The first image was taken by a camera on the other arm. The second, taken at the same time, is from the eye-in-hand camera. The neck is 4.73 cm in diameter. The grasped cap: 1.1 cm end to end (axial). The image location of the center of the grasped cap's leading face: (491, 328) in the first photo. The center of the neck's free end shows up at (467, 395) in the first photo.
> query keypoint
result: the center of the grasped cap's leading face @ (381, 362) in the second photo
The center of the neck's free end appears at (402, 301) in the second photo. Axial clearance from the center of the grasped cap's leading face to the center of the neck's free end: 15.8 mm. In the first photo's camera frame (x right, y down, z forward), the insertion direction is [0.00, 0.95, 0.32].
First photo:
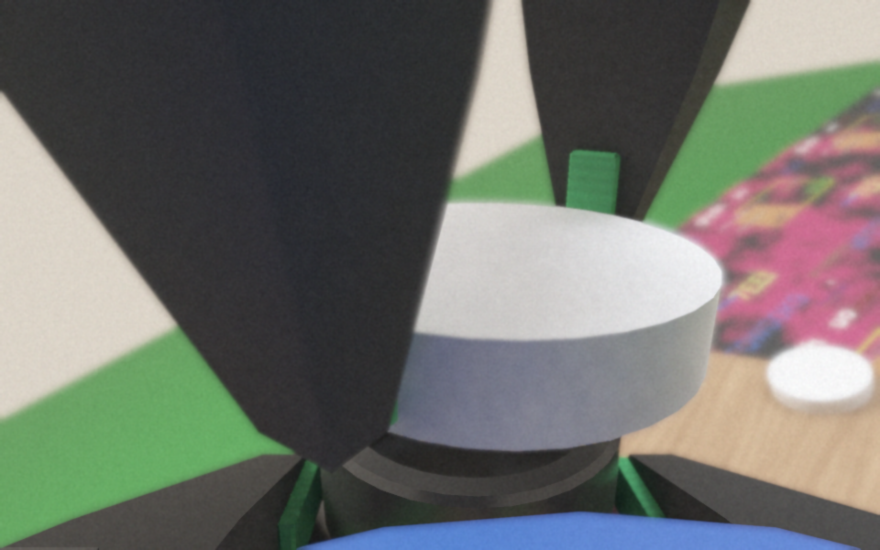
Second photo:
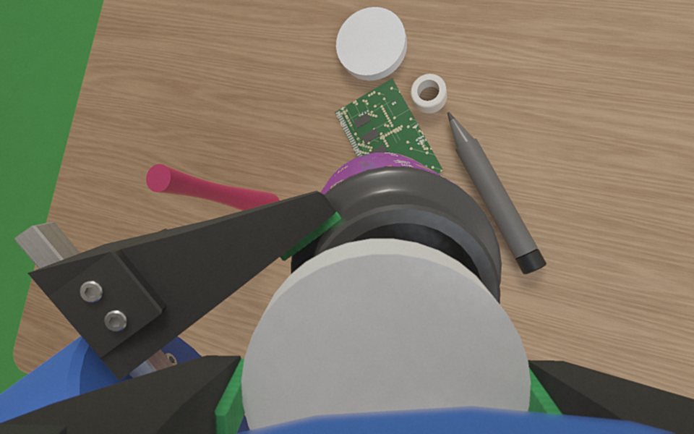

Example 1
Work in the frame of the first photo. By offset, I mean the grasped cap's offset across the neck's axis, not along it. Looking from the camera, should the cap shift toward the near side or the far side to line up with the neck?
Far side

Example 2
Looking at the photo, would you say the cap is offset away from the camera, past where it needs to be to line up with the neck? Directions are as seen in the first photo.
No

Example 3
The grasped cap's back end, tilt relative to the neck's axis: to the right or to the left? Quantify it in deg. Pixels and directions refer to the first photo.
0°

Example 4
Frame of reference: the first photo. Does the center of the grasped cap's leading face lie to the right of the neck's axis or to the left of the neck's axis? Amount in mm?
3 mm right

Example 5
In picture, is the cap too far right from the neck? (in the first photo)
Yes
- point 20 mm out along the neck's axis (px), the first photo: (470, 276)
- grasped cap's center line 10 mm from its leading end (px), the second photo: (384, 388)
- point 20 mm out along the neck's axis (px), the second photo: (412, 339)
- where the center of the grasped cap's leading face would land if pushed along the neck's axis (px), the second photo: (378, 329)
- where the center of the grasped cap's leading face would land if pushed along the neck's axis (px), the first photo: (487, 428)
